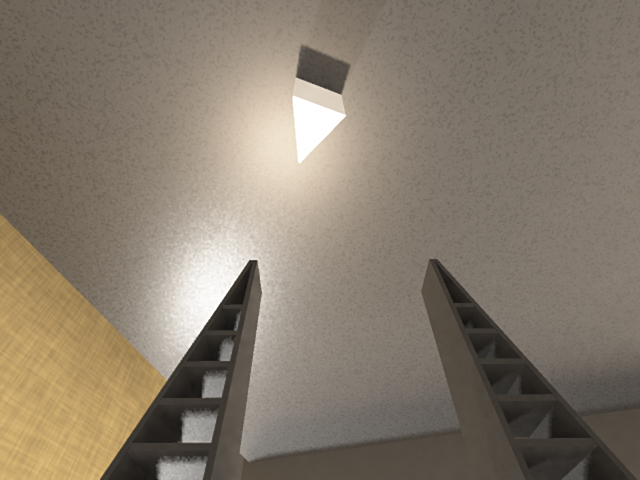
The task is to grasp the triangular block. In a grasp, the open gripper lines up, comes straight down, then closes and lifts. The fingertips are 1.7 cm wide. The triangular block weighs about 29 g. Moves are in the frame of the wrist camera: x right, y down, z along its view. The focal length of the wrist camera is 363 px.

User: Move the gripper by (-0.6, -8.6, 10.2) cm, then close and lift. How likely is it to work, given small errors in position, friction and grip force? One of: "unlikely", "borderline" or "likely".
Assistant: borderline

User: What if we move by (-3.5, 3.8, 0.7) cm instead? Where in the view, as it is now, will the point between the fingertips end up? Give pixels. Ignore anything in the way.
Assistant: (251, 371)

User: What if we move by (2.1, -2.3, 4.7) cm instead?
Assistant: (379, 221)
